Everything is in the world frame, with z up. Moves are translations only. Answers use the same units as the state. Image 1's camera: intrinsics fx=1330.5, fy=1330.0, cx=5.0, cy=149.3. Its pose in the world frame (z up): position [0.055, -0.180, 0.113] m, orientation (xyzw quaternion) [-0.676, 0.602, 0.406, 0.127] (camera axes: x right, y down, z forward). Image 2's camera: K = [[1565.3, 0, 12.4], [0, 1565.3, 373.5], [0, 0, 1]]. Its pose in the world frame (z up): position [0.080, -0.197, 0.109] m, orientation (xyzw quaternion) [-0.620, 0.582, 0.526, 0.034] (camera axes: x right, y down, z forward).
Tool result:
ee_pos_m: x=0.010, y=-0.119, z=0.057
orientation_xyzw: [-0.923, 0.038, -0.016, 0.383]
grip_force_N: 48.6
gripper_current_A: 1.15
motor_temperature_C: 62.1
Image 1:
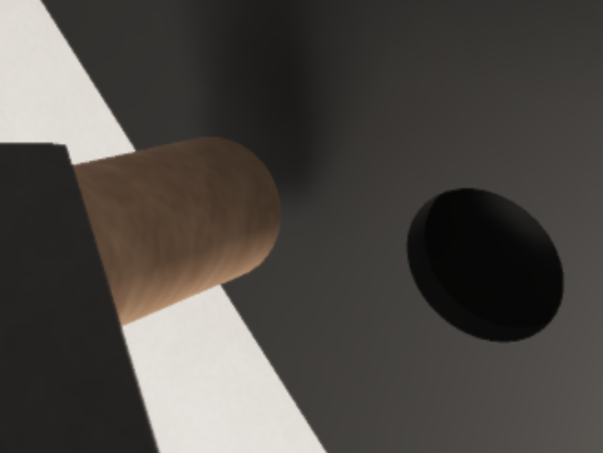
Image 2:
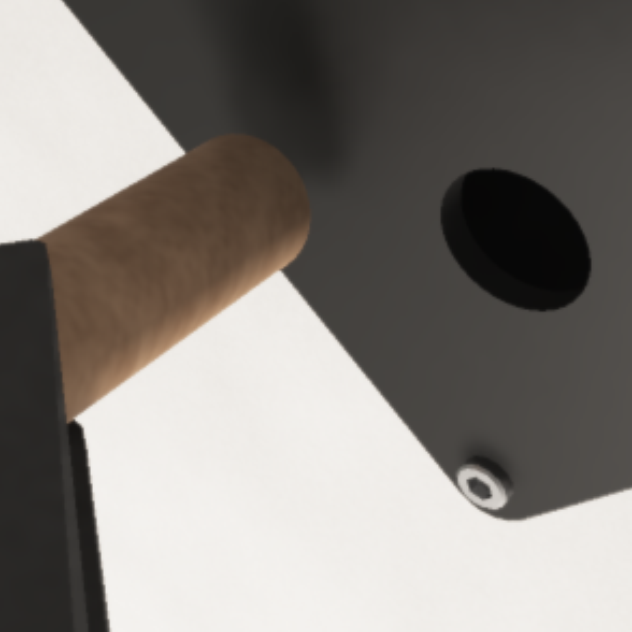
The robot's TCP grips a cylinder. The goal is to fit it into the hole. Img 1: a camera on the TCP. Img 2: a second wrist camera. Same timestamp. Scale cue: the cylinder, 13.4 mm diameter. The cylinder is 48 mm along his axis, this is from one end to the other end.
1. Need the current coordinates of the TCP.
x=0.010, y=-0.119, z=0.057
